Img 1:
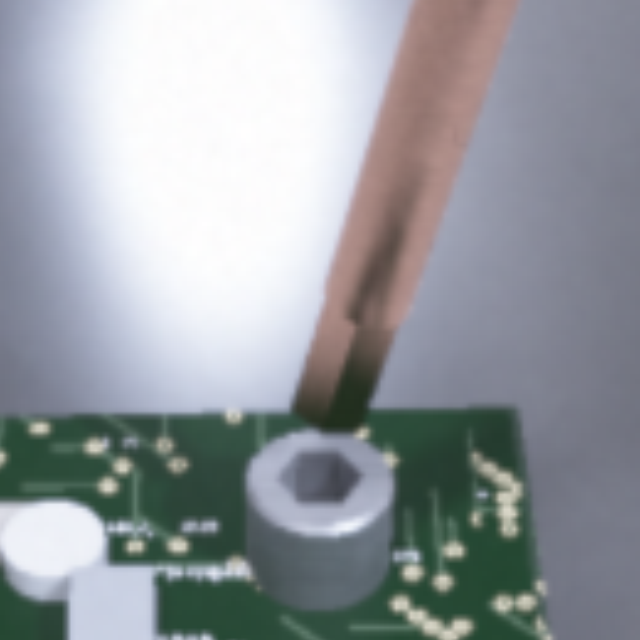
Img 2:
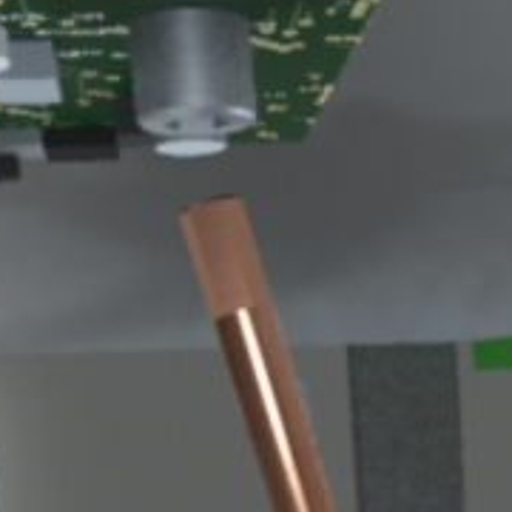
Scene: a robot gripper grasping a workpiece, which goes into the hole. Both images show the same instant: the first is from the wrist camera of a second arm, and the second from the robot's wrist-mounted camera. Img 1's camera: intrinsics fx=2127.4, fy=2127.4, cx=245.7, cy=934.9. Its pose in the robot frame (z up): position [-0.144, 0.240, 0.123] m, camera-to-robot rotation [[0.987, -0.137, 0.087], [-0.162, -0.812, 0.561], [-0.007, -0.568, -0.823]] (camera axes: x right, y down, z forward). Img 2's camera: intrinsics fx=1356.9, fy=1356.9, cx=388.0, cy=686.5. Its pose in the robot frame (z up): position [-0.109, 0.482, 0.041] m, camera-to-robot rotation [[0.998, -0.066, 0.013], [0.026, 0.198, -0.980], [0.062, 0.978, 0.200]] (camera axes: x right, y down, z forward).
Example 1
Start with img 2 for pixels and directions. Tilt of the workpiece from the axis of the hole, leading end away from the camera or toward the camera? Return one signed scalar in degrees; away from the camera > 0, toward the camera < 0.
-1
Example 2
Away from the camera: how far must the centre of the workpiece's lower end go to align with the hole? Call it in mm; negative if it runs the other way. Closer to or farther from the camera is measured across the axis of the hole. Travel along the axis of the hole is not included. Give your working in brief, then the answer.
Img 2: leading end at [208, 202], hole at [197, 124]
Img 1: leading end at [328, 412], hole at [319, 477]
Let g be the gap along the axis, d the offset away from img 2's camera, and s the offset to the right in img 2
s ≈ 0.4 mm
In img 2 it looks 6.7 mm out along the axis: 0.98 g + 0.2 d = 6.7
In img 1 it looks 4.4 mm out along the axis: 0.73 g - 0.68 d + 0.08 s = 4.4
Solving: g = 6.7 mm, d = 0.8 mm
Answer: -0.8
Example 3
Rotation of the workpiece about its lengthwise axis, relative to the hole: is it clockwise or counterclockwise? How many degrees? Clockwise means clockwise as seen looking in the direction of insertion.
Counterclockwise, 14 degrees
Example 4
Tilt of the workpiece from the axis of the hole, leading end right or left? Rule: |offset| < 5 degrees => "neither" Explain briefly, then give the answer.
Leading end at [208, 202]
20 mm back along its center line: [274, 416]
If it were straight, that would be at [227, 425]
The difference has a component of 47.4 px right
At about 10.6 px/mm, that's 47.4 / 10.6 = 4.5 mm
Its rear end leans asin(4.5 / 20) = 13° that way, so its leading end points left
Answer: Left
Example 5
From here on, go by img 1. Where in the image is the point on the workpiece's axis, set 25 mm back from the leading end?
[433, 98]
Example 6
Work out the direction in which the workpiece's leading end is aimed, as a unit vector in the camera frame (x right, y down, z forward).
[-0.22, 0.55, 0.81]
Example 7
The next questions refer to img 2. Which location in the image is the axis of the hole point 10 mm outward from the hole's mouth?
[207, 240]
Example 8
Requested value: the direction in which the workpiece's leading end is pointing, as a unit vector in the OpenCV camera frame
[-0.28, -0.93, -0.24]
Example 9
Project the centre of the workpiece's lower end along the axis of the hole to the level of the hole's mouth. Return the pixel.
[202, 125]
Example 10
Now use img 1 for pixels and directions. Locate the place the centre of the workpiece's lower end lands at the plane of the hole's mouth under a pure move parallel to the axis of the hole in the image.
[326, 483]
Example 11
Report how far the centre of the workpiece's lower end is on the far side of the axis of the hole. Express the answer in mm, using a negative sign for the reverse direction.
-0.6
